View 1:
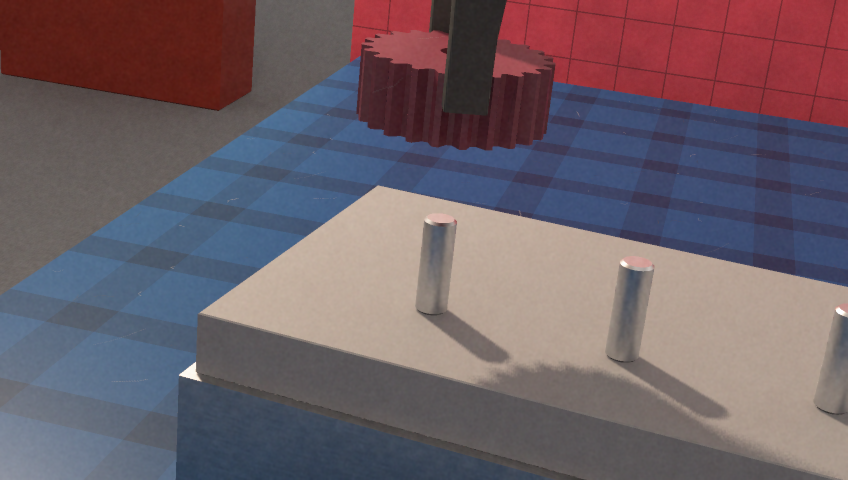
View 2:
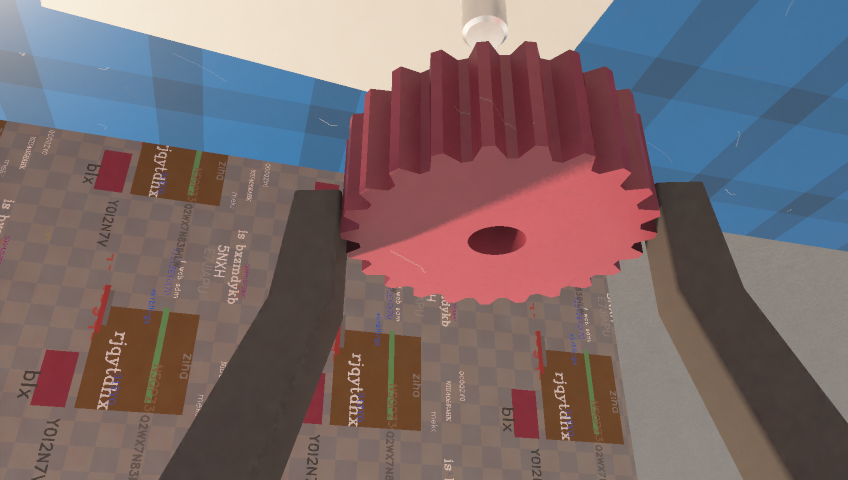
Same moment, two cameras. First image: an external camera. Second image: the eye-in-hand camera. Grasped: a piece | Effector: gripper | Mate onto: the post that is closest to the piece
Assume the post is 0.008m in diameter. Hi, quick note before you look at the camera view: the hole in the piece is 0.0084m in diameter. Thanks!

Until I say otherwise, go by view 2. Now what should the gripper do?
It's lined up and straight, so push it straight on.
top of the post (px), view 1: (440, 218)
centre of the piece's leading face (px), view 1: (451, 121)
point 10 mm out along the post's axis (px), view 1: (445, 178)
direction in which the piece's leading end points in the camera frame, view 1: [-0.09, 0.93, 0.36]
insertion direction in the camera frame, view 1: [-0.10, 0.93, 0.36]
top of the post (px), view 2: (485, 36)
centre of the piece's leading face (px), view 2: (491, 148)
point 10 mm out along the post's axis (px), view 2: (488, 79)
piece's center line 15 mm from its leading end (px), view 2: (496, 232)
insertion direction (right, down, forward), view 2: [0.00, -0.87, 0.49]
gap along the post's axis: 24.3 mm
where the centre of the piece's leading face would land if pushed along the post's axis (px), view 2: (484, 36)
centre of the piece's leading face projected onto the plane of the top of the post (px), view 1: (440, 217)
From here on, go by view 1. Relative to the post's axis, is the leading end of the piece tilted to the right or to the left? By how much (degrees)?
0 degrees
